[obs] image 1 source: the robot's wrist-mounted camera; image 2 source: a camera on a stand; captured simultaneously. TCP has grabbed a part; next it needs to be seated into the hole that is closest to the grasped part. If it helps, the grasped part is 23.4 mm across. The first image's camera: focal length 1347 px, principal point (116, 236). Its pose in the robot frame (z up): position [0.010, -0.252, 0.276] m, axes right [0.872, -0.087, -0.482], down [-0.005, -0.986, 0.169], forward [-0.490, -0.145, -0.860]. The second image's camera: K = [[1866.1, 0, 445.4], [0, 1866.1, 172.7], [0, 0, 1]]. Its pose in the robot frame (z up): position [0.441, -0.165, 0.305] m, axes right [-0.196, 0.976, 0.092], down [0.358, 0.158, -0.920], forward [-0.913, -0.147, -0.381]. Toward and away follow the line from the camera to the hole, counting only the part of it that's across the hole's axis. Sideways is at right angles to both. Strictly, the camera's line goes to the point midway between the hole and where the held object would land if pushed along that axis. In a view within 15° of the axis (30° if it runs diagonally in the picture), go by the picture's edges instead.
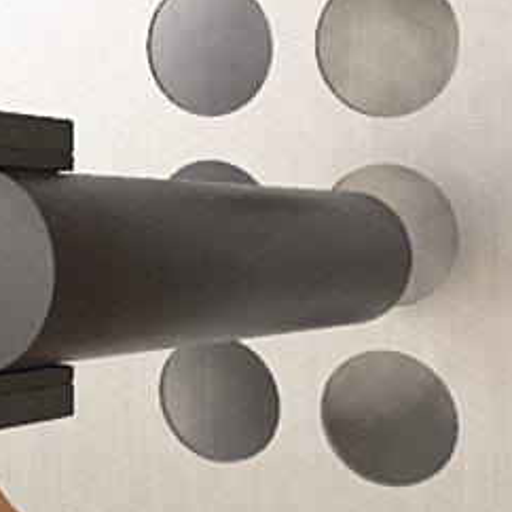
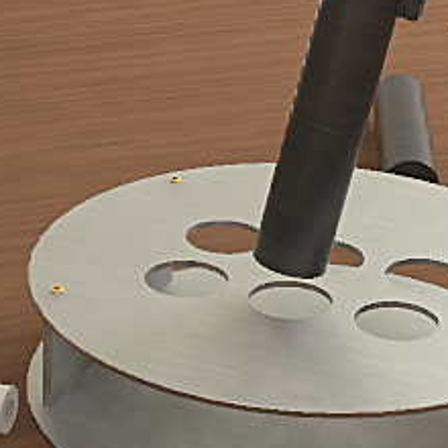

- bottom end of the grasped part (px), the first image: (348, 258)
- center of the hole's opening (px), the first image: (386, 235)
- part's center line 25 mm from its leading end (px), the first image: (283, 260)
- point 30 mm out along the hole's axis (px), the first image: (329, 266)
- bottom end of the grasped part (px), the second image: (289, 261)
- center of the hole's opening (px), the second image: (290, 299)
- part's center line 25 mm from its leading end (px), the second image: (309, 188)
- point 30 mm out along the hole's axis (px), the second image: (296, 211)
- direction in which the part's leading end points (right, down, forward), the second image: [-0.27, 0.91, 0.32]
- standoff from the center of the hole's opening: 11.3 mm
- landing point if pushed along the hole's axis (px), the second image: (287, 293)
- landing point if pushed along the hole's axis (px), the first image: (369, 246)
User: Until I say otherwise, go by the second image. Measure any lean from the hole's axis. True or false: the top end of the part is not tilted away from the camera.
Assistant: False
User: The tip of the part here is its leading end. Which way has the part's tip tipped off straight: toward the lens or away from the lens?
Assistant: Toward the lens, by 2°.
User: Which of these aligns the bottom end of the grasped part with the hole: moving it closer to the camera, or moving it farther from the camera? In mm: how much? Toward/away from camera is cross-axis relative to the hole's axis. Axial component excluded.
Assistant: 3.7 mm closer
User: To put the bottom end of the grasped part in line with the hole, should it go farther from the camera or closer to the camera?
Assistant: closer
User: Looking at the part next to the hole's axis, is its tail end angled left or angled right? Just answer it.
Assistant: right
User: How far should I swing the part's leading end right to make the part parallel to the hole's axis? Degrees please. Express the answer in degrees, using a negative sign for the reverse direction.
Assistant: 11
